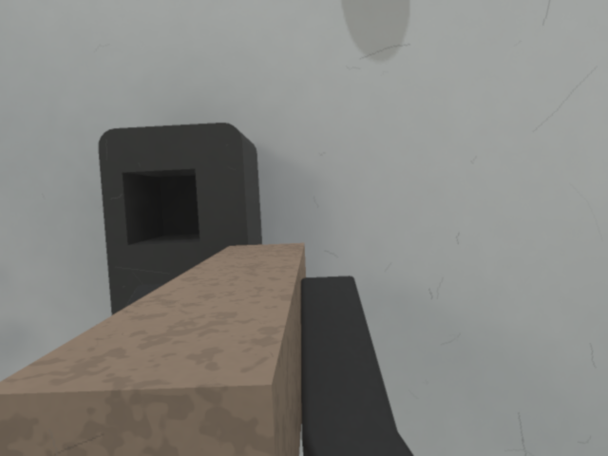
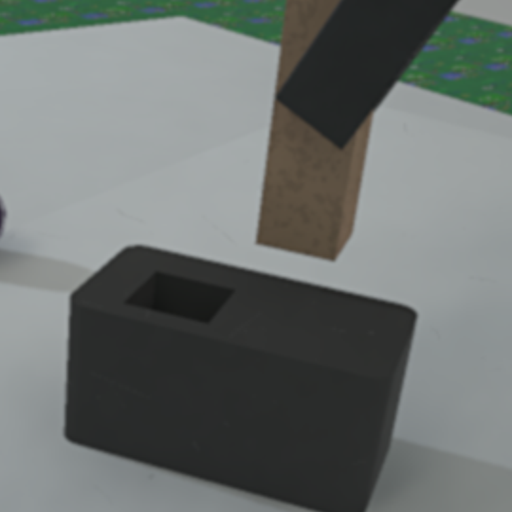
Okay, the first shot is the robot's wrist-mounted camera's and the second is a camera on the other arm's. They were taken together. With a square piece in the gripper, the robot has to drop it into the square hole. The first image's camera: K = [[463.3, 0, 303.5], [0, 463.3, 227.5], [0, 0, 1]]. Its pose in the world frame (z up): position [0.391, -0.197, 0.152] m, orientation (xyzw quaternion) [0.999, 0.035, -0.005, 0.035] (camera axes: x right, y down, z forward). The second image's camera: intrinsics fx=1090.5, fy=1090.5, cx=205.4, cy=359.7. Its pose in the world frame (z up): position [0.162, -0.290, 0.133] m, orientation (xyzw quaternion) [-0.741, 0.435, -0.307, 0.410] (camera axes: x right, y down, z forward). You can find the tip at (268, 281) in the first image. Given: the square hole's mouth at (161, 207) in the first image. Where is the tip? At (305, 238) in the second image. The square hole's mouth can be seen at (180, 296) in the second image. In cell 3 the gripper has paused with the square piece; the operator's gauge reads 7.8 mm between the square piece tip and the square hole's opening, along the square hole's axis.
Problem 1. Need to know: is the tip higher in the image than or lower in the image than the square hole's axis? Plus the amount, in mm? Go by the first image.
lower, 17.8 mm
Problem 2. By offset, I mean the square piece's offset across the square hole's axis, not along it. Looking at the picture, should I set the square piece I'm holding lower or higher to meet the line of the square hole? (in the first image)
higher
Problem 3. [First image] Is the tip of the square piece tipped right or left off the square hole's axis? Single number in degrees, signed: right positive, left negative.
0.7
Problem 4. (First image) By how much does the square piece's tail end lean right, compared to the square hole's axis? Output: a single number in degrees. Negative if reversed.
-0.7
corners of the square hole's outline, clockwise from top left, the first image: (122, 172), (195, 168), (200, 241), (127, 245)
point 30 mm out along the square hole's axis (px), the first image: (111, 211)
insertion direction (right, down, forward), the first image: [0.01, -0.07, 1.00]
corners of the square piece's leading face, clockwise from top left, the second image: (277, 217), (352, 233), (334, 262), (255, 244)
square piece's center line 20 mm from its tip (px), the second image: (317, 153)
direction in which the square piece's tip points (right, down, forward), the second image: [-0.10, 0.87, 0.49]
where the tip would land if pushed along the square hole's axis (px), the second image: (300, 270)
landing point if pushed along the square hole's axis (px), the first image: (271, 276)
